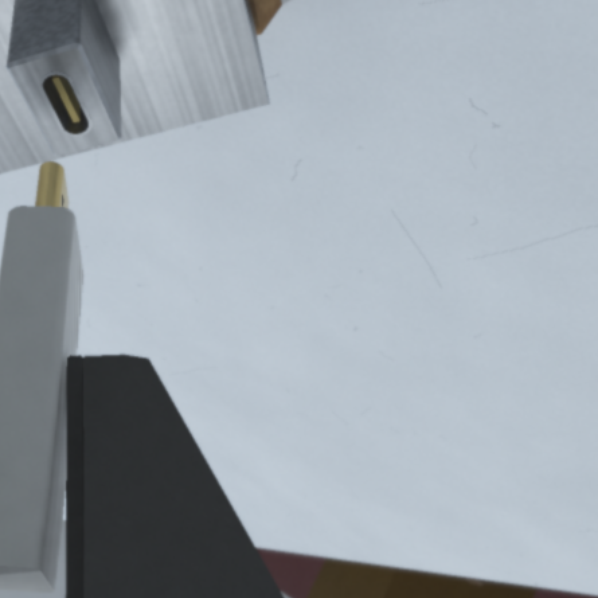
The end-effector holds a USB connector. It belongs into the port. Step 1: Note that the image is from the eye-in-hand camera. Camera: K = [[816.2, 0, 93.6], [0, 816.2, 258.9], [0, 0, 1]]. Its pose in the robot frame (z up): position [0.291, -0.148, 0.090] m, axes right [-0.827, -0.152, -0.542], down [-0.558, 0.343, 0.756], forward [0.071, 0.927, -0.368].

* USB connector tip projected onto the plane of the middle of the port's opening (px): [59, 107]
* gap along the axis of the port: 12.0 mm
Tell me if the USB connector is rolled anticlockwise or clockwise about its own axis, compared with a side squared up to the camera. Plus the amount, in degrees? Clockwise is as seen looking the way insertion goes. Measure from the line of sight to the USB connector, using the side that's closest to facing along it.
9° anticlockwise
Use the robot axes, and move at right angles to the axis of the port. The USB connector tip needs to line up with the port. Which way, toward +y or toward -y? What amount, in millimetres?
0.4 mm -y
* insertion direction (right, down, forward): [0.01, -0.77, 0.63]
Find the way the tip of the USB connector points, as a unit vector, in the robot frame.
[0.46, 0.15, -0.87]
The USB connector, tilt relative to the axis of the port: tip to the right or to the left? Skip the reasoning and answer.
right
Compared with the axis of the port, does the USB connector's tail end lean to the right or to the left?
left
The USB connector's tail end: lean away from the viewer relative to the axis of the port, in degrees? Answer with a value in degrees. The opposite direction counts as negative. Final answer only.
10
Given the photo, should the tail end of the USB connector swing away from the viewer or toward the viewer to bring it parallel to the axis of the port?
toward
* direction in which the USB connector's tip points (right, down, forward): [0.07, -0.87, 0.49]
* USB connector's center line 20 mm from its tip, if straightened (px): [46, 346]
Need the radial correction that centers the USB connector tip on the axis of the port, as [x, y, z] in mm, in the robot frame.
[-0.6, -0.4, -0.5]
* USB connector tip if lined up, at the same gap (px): [62, 181]
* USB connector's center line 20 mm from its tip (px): [34, 363]
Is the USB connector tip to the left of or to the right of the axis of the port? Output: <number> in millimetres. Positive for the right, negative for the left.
-0.8
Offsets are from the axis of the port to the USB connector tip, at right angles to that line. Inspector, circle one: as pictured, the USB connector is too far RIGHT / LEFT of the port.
Left
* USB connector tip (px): [54, 183]
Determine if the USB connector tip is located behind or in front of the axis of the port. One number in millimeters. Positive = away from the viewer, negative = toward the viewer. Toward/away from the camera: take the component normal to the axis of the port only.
0.4
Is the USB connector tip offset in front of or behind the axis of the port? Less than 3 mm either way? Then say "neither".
neither
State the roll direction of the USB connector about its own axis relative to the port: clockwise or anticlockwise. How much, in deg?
17° clockwise
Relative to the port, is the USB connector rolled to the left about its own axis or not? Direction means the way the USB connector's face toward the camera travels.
no
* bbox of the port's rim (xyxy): [43, 74, 88, 133]
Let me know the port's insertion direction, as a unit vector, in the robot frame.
[0.47, 0.32, -0.82]
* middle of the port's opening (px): [66, 105]
